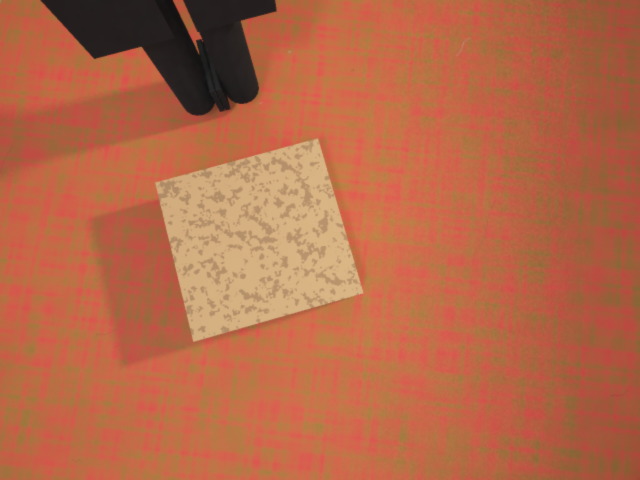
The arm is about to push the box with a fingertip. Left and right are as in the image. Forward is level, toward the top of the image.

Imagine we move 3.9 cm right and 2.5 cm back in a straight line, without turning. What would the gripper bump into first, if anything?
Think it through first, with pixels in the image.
Path of the gripper's tip: [219, 87] to [311, 144]
Height above the table: 0.5 cm to 0.5 cm
After 3.7 cm, a finger hits the box at [277, 161].
Answer: The box
